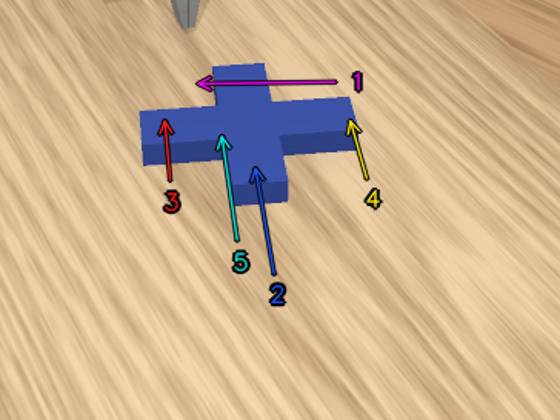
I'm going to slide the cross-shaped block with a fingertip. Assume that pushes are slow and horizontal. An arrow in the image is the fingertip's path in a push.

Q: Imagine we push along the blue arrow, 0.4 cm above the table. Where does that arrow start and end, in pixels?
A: From (274, 274) to (255, 168)

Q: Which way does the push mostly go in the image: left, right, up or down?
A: up

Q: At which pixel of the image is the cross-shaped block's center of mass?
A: (248, 130)

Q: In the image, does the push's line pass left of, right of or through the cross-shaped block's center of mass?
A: Through it

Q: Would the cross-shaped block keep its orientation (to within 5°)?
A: Yes.
